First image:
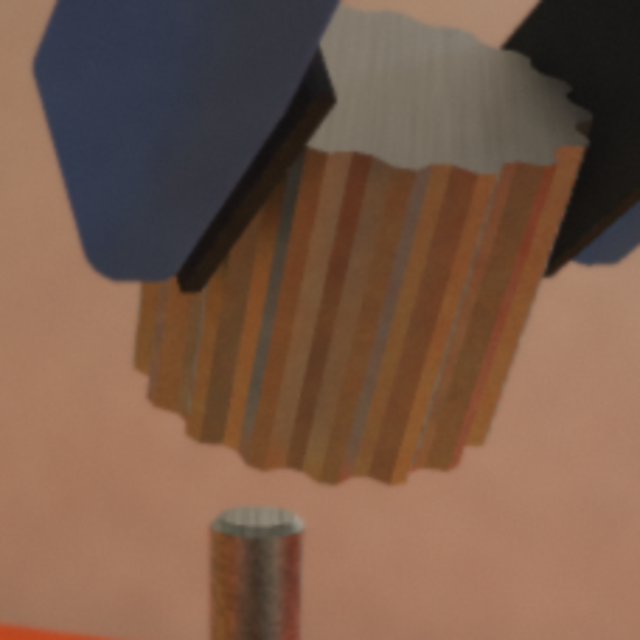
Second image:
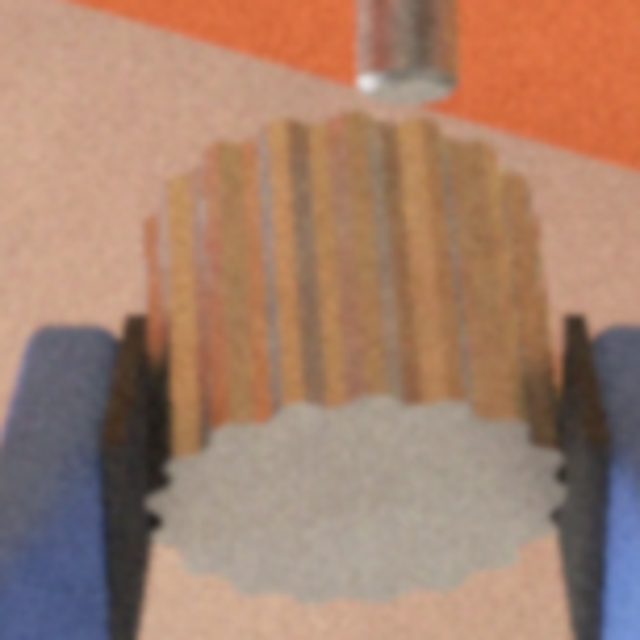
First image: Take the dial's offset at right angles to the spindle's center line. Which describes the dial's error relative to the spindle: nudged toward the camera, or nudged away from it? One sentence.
It's nudged away from the camera.
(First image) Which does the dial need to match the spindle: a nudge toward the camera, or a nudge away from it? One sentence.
It needs a nudge toward the camera.
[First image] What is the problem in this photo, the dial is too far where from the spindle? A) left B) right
B
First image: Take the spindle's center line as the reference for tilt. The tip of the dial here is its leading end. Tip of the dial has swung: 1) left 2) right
1
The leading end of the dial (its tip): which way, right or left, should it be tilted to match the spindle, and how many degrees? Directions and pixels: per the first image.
Right, 9°
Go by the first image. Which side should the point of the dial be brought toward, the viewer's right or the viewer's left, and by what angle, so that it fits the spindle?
The viewer's right, 9°
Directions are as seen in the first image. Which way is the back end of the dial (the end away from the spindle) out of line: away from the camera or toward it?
Toward it
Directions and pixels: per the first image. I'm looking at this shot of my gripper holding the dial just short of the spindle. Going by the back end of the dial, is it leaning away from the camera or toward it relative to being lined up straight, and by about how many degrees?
Toward the camera, 21°
